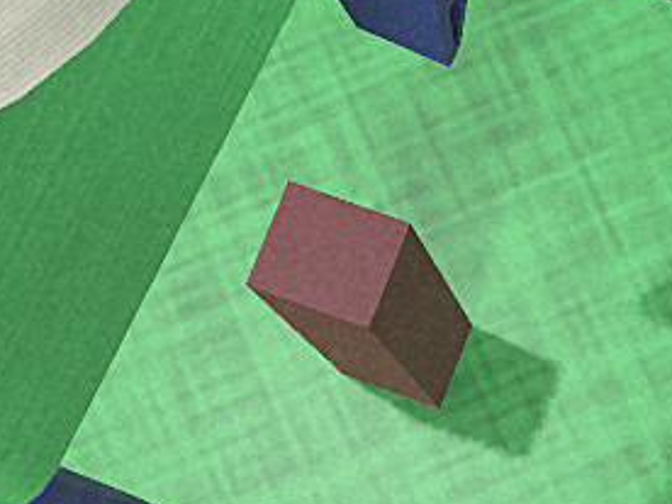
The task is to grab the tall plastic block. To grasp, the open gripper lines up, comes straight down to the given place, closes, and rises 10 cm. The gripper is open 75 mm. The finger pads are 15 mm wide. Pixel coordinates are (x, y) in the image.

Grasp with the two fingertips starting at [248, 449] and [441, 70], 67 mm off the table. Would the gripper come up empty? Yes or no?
No
